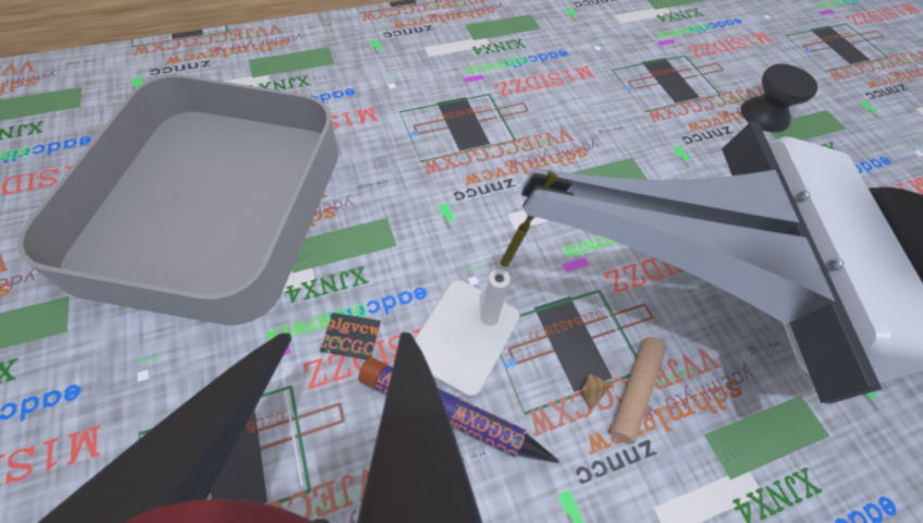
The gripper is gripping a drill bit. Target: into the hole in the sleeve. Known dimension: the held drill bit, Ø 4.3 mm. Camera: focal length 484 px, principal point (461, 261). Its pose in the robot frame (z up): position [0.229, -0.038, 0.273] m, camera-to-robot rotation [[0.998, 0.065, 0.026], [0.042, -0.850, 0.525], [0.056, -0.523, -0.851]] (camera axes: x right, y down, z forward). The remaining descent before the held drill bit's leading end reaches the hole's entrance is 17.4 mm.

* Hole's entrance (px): (499, 278)
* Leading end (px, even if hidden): (504, 263)
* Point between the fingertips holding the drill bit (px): (528, 190)
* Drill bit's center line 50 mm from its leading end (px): (544, 189)
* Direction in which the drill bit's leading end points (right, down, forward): [-0.22, 0.54, 0.81]
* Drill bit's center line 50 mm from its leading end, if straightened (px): (522, 191)
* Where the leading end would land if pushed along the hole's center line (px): (499, 282)

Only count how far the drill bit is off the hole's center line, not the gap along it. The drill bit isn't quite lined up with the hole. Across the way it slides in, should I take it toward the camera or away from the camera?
away

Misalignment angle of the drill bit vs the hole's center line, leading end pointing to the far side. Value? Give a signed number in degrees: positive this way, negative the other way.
-4

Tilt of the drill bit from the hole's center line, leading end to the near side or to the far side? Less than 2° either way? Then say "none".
Near side

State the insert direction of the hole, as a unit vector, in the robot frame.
[0.00, 0.00, -1.00]

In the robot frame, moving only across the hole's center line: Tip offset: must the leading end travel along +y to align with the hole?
Yes

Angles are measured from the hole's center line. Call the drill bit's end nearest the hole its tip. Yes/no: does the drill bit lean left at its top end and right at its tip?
no

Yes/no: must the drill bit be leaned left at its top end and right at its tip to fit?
yes
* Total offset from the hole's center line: 2 mm
